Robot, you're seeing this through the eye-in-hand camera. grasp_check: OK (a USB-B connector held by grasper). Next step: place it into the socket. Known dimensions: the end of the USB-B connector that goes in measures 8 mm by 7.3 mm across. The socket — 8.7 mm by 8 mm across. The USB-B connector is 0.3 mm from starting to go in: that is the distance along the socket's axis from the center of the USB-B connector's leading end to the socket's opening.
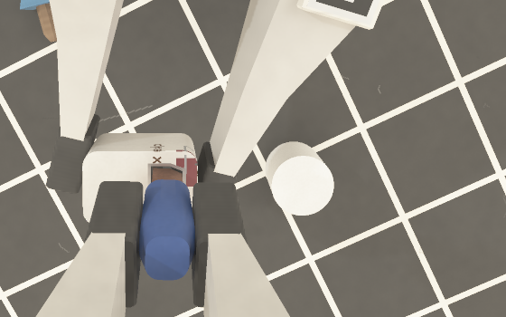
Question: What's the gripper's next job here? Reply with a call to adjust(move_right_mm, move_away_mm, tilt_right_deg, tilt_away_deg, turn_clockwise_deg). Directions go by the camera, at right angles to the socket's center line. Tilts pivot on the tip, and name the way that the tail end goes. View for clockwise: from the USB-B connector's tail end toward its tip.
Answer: adjust(0.0, -0.1, 0, 2, -2)
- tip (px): (166, 183)
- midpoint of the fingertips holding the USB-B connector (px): (167, 212)
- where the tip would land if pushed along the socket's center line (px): (166, 183)
